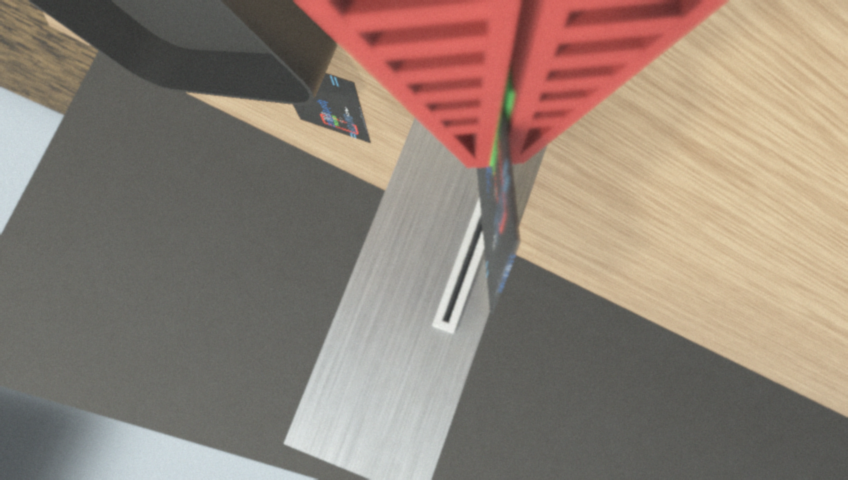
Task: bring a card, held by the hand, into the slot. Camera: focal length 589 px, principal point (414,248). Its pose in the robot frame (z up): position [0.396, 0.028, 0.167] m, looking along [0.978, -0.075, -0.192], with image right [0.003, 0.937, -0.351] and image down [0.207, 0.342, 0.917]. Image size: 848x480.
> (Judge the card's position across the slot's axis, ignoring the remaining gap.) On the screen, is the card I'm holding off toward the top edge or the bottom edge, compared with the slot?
top
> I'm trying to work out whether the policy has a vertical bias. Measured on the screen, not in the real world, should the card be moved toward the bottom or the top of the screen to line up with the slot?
Bottom
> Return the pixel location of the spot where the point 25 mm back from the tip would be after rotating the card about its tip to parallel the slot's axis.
(489,204)
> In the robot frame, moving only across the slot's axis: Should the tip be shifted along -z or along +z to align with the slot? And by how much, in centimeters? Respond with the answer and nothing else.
0.35 cm +z
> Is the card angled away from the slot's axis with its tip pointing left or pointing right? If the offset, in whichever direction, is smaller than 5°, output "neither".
neither
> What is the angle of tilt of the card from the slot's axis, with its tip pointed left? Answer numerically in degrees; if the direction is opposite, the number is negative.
-1
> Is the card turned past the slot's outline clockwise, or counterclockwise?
counterclockwise
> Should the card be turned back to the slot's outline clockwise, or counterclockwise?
clockwise
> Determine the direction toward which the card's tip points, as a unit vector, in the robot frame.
[1.00, 0.08, 0.01]
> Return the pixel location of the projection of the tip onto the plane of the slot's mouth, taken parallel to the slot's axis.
(482,231)
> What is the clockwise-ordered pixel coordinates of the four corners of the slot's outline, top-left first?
(499,161), (506,164), (449,322), (442,319)
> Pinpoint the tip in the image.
(483,228)
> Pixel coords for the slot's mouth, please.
(475,239)
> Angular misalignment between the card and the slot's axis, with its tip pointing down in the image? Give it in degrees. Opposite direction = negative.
1
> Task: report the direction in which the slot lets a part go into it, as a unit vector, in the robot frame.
[1.00, 0.05, 0.00]
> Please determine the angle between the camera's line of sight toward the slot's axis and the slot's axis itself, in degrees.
14
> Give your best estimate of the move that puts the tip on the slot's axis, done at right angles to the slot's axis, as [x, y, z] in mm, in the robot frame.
[0.1, -1.4, 3.5]
